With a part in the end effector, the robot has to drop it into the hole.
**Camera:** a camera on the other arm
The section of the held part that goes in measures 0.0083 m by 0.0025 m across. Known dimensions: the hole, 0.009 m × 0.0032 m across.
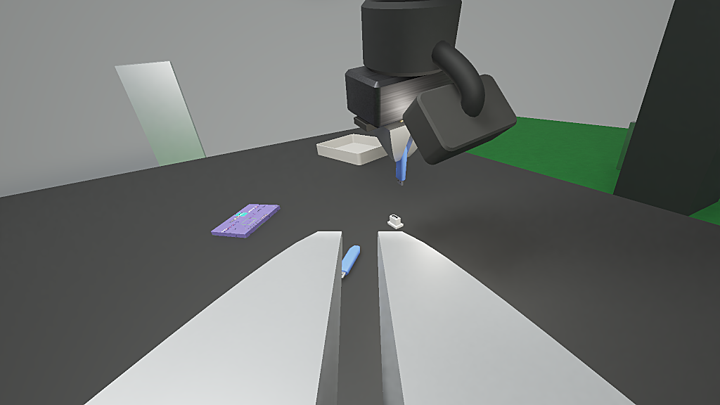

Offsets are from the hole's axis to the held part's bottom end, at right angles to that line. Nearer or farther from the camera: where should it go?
farther

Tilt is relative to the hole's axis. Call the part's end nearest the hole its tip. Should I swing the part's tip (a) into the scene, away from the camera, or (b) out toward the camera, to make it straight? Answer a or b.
b

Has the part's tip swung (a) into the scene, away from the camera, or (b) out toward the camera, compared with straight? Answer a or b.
a

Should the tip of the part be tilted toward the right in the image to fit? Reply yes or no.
yes

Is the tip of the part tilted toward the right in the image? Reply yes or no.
no

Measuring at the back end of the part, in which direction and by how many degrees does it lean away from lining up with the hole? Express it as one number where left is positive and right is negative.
-5°

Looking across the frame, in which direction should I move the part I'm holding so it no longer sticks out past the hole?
To the left.

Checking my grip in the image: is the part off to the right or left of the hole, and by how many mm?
Right, 7.6 mm

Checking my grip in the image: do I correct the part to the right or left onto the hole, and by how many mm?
Left, 7.6 mm
